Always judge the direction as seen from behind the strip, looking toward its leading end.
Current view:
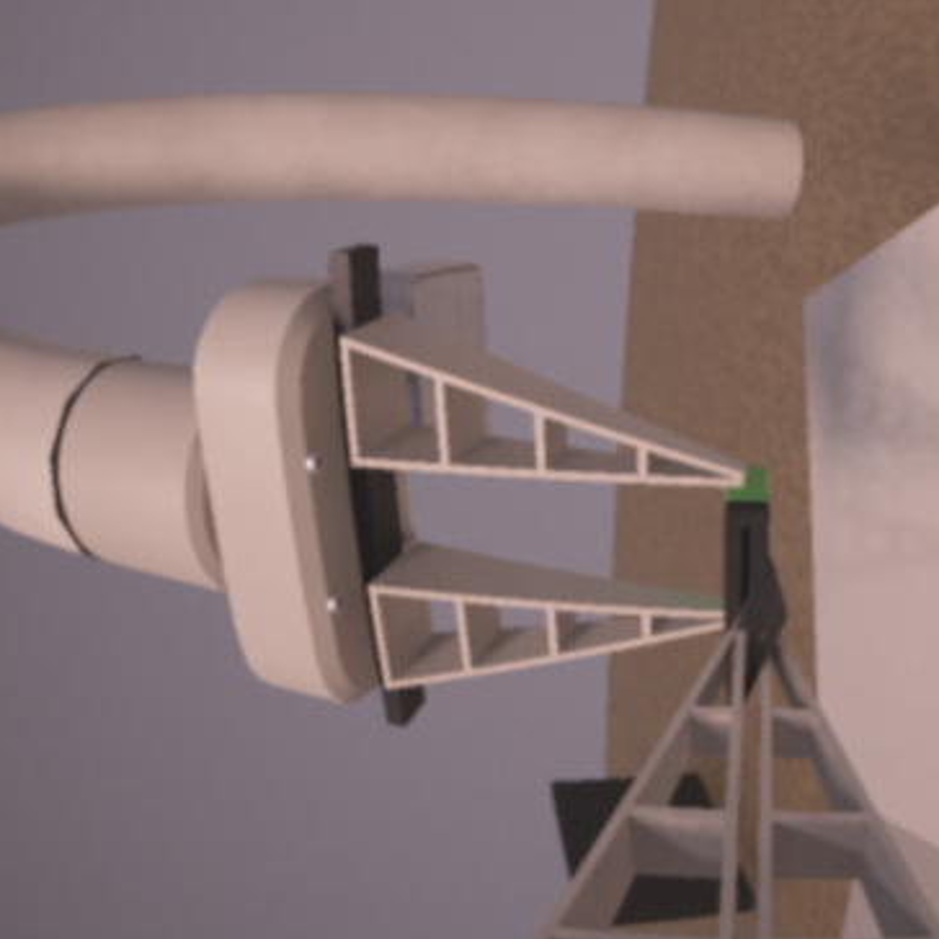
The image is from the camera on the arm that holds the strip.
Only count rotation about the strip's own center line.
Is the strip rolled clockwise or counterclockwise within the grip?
Clockwise
